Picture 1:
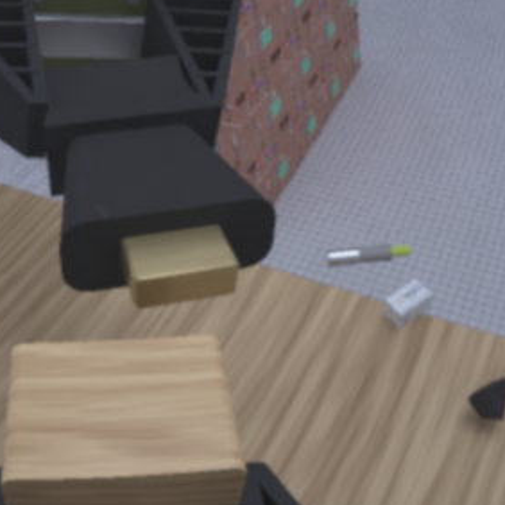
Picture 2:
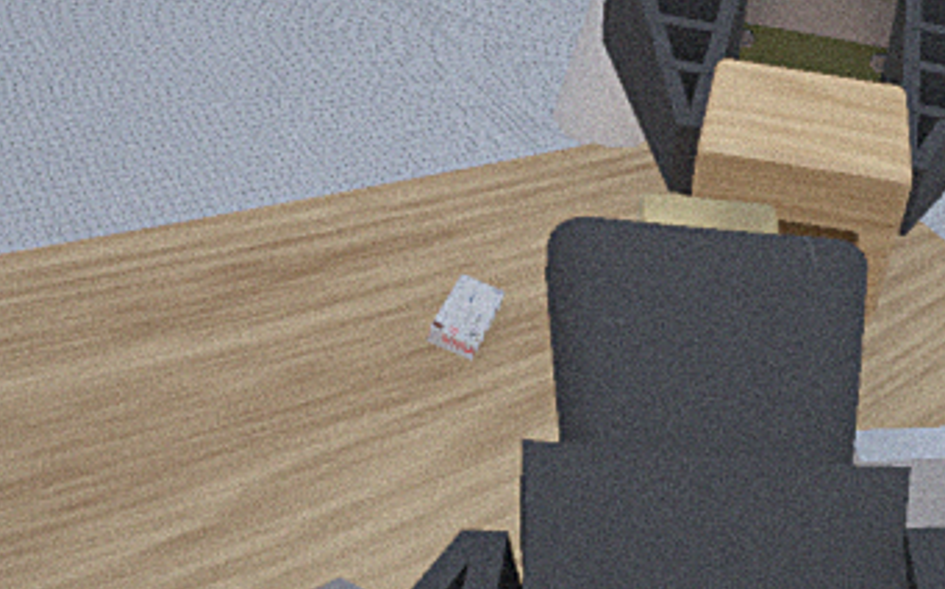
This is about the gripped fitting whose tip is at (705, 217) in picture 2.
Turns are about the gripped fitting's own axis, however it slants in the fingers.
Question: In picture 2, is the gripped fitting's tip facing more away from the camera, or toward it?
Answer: away

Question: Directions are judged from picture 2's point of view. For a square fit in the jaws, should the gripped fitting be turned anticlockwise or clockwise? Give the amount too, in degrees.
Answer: 8 degrees anticlockwise

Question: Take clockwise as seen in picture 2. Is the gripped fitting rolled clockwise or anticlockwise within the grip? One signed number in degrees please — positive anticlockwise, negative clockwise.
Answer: -8

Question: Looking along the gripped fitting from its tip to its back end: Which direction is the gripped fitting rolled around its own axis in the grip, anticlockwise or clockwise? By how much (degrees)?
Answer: 8 degrees anticlockwise

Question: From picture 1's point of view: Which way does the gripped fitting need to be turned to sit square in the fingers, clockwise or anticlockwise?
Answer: clockwise
